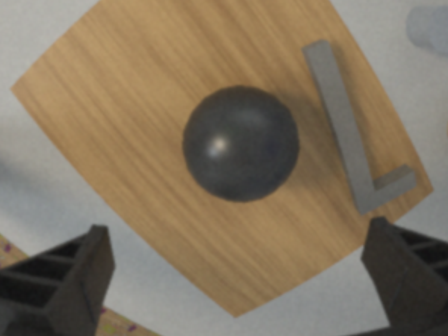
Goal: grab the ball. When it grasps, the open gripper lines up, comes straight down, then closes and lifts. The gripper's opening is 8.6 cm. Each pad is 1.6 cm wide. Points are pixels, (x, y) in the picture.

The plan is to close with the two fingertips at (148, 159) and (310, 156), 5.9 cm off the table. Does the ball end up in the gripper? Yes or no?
No
